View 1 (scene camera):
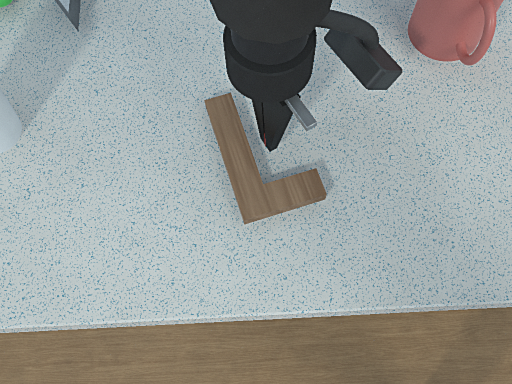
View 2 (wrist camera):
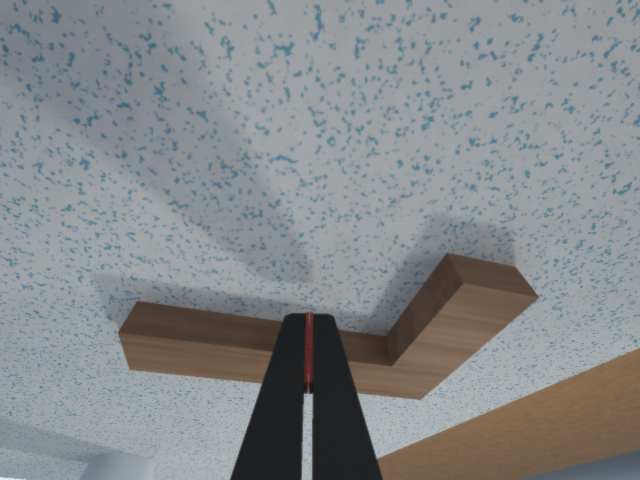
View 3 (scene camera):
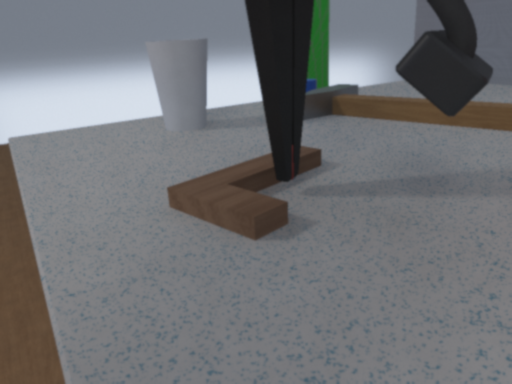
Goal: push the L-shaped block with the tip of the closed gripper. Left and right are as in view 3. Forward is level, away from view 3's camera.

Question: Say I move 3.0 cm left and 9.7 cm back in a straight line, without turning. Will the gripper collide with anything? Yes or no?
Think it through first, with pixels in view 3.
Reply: Path of the gripper's tip: [287, 178] to [241, 244]
Height above the table: 1.0 cm to 1.0 cm
After 3.6 cm, a finger hits the L-shaped block at [261, 194].
Answer: Yes
